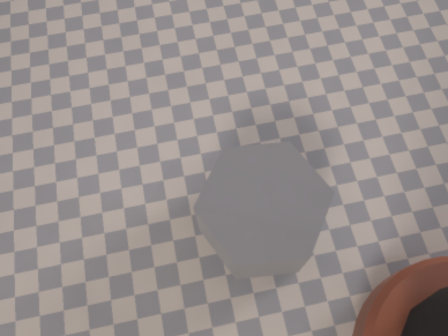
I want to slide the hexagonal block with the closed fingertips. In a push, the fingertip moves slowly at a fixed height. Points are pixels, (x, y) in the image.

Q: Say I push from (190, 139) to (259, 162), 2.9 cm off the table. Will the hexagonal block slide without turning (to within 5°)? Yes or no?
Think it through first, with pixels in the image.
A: In the image, it goes mostly right.
The center of mass is at (261, 212). Projected to the push's height, it's at (263, 205).
The push's line passes above the center of mass.
Pushing right, above the center of mass, turns it clockwise.
Answer: No
